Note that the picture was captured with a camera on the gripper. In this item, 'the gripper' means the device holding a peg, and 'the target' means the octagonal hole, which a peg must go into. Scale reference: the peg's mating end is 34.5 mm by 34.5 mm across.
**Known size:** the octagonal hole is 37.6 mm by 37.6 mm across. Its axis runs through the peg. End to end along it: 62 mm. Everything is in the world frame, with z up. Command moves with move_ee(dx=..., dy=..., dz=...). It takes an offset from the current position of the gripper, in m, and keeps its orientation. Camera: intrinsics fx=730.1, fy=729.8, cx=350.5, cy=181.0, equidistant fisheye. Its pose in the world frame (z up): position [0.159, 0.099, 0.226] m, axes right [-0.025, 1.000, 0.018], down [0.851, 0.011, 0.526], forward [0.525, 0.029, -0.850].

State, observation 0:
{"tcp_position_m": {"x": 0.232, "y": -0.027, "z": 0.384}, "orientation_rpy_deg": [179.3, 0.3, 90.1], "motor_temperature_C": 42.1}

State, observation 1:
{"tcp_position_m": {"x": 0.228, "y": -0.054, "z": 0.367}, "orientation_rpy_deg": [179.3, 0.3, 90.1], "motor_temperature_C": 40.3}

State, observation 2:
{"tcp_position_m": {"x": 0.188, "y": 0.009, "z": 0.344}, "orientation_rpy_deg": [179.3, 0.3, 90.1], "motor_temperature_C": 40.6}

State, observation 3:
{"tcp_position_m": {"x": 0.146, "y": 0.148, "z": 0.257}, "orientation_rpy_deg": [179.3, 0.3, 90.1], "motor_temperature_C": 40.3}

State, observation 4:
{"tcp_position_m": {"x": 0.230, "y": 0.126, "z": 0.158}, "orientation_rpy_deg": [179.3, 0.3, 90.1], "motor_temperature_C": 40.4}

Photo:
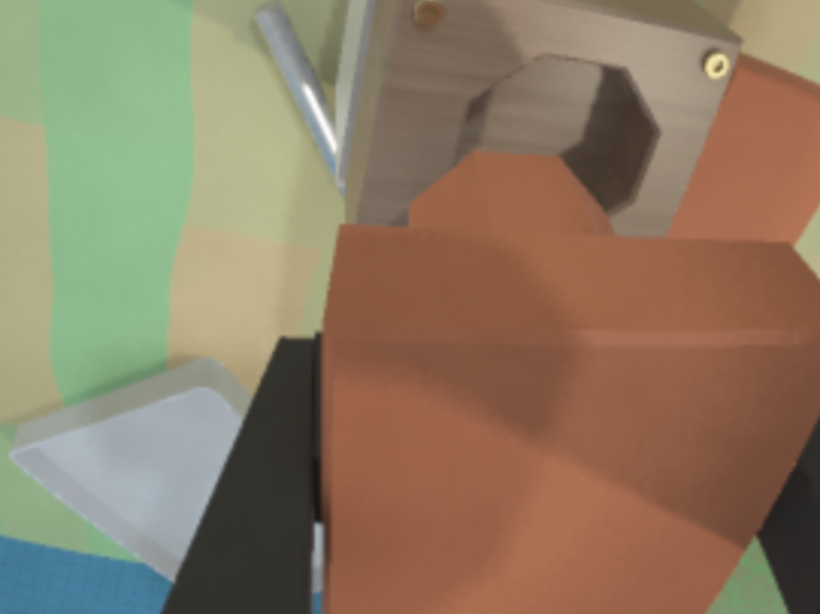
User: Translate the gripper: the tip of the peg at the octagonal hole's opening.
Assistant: move_ee(dx=-0.010, dy=0.012, dz=-0.014)

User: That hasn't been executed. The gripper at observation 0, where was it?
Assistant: {"x": 0.232, "y": -0.027, "z": 0.384}
